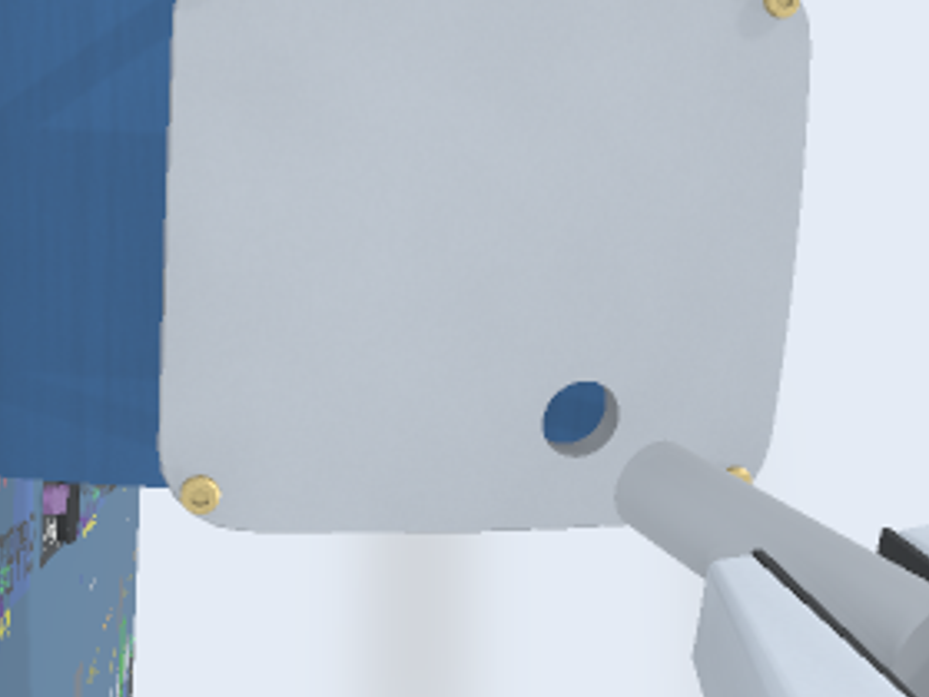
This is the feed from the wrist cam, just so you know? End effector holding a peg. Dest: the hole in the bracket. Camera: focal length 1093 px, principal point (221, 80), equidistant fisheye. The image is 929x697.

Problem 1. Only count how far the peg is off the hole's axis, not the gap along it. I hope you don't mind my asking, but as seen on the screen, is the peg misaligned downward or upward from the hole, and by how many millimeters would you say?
Upward, 0.7 mm

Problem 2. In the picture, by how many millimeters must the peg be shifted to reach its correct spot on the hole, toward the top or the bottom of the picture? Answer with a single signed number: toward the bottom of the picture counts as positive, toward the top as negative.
+0.7 mm

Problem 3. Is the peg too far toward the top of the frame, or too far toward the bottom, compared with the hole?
Too far toward the top

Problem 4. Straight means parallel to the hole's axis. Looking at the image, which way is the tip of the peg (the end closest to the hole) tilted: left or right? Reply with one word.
left

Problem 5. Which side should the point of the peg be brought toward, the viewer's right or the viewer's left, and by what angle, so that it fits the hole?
The viewer's right, 13°

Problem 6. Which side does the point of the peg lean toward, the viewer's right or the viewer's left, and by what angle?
The viewer's left, 13°
